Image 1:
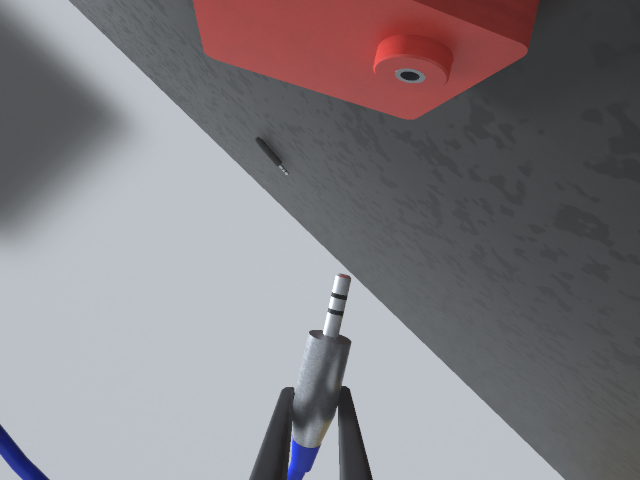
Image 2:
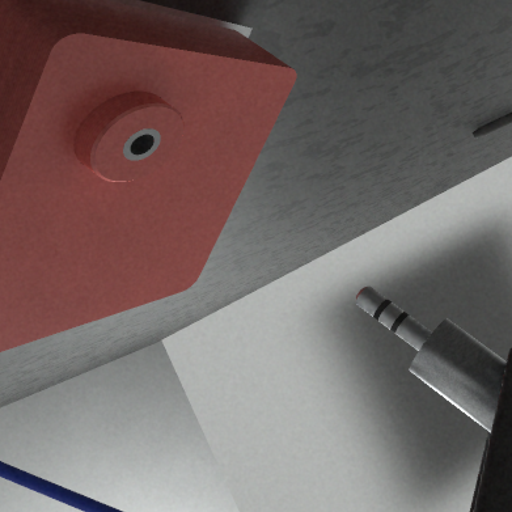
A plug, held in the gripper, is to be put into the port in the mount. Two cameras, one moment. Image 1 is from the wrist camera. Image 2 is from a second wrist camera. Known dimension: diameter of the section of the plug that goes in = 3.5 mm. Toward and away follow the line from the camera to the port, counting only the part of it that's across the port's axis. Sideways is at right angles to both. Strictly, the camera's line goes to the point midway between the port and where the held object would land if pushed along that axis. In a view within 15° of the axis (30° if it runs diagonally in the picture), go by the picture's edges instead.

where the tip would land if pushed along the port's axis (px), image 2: [174, 154]
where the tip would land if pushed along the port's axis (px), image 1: [386, 84]
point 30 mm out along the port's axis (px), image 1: [377, 222]
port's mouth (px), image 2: [142, 144]
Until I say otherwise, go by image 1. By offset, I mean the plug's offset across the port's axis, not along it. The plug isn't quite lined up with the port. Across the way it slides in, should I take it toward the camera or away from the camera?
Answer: toward
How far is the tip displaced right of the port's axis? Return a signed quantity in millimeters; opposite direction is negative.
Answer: -4
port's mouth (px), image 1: [410, 75]
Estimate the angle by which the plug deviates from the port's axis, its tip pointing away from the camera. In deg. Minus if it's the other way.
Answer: 0
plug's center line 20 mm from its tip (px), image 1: [324, 363]
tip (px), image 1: [344, 274]
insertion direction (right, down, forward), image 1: [0.22, -0.98, -0.02]
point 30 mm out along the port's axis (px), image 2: [280, 248]
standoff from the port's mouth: 42 mm
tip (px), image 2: [360, 293]
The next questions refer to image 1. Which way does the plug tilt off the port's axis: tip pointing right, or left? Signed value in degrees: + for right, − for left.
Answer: 0
